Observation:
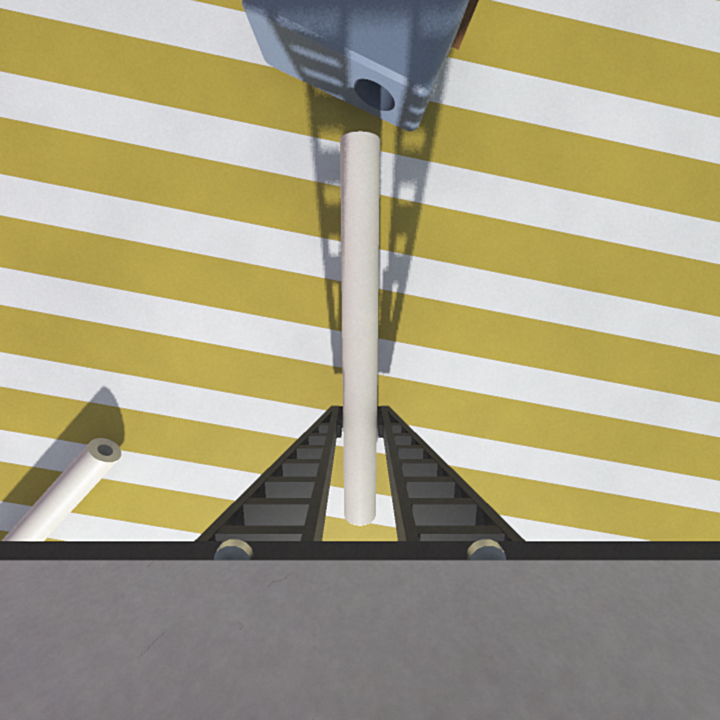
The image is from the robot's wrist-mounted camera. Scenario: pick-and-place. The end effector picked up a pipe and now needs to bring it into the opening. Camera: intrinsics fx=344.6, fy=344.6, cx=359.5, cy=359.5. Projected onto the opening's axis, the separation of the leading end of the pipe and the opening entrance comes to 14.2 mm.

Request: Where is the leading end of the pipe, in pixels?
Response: (359, 140)

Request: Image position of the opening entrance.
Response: (374, 95)

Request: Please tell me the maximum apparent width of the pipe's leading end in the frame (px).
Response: 40

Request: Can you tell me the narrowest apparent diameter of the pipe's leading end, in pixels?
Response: 17

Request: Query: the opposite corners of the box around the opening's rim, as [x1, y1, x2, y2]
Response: [353, 78, 395, 111]

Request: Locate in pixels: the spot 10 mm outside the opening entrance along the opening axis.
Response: (362, 127)

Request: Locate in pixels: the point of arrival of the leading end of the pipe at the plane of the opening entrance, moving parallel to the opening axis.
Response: (377, 94)

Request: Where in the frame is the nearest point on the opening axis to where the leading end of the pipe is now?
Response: (357, 140)

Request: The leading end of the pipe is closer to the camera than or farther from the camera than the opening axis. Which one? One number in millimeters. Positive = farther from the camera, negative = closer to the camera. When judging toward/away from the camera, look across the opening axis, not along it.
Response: -1.6

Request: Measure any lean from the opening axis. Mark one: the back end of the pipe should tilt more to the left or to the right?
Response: left

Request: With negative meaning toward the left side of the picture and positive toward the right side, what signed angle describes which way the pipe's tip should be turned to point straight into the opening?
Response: +23°
